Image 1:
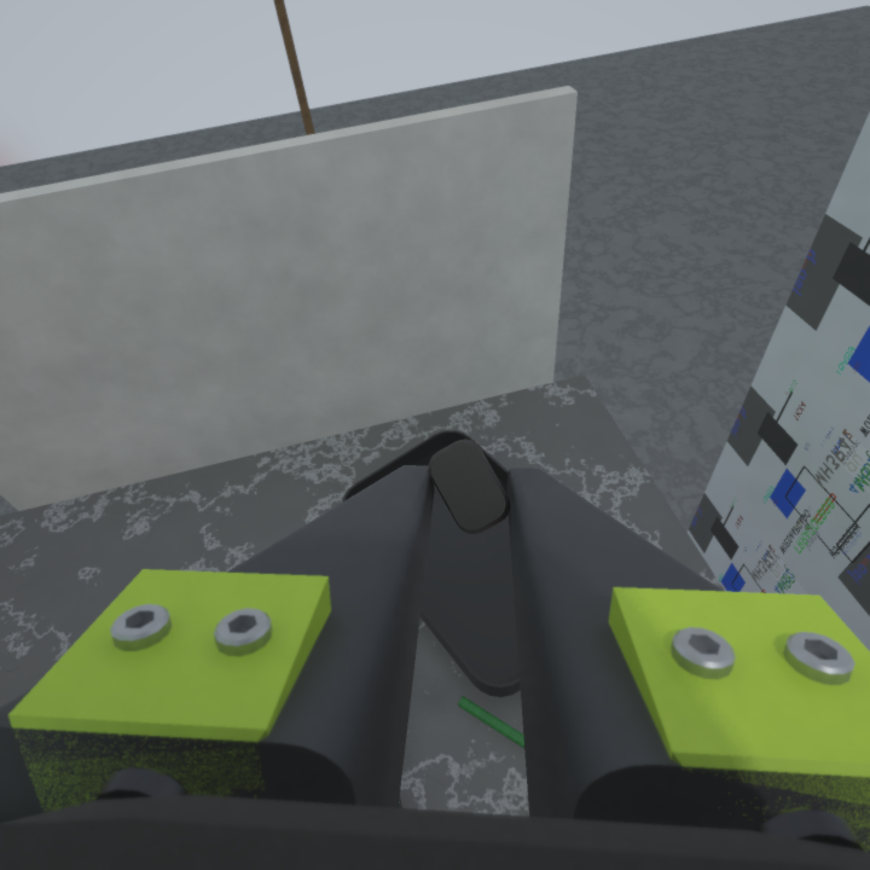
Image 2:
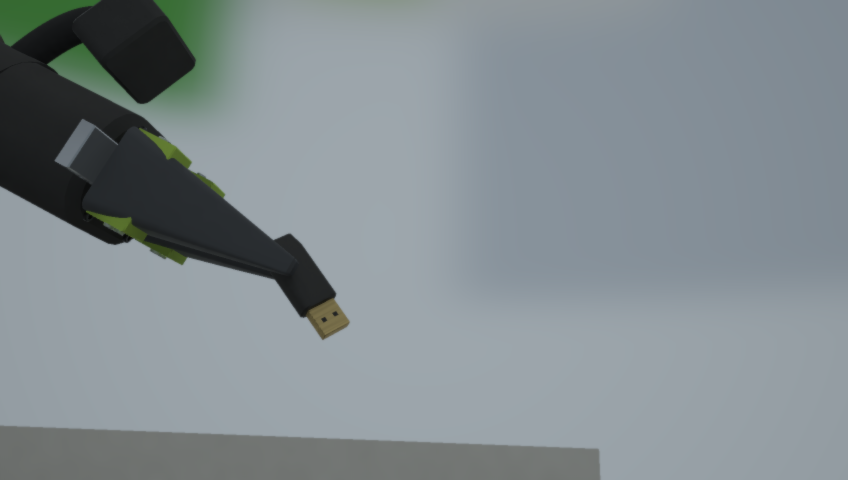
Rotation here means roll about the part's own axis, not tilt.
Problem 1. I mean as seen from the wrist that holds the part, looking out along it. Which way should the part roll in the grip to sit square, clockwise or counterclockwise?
Clockwise
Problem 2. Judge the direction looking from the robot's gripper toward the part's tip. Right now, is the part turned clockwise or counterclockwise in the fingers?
Counterclockwise
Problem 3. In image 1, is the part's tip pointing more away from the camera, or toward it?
Away
